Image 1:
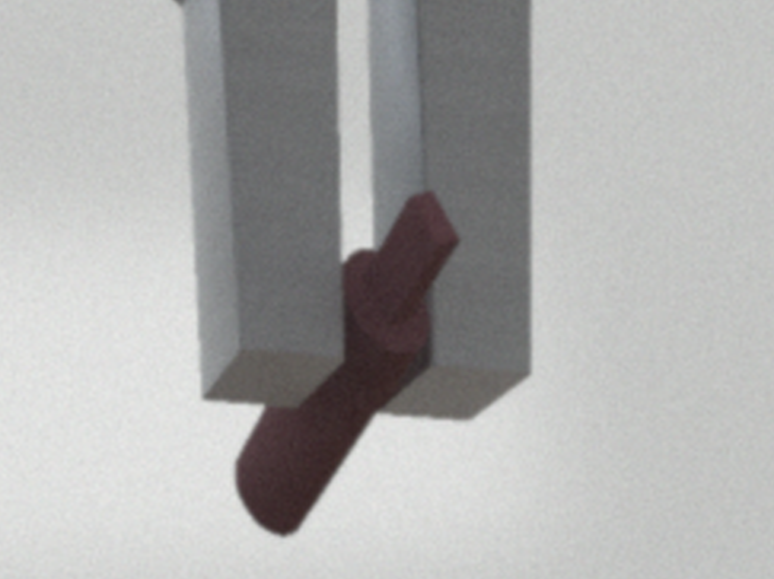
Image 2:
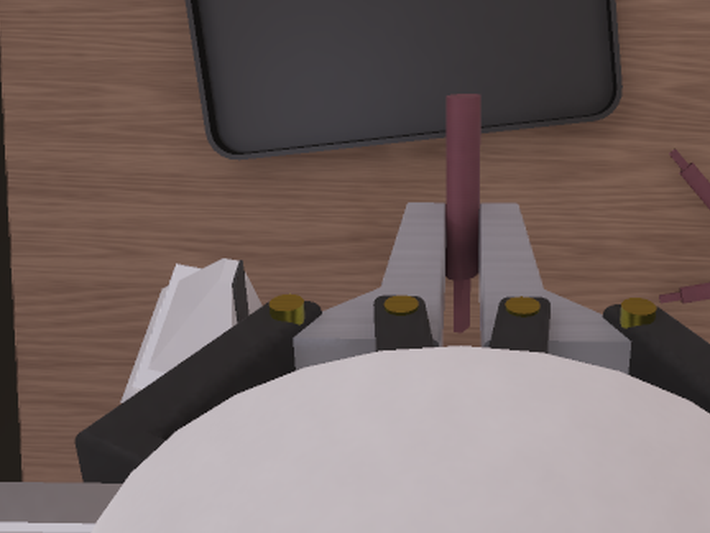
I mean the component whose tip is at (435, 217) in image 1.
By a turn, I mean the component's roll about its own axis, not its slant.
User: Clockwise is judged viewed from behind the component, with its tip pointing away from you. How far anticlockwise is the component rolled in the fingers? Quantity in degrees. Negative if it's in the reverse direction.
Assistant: -23
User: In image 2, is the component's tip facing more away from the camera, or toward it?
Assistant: away
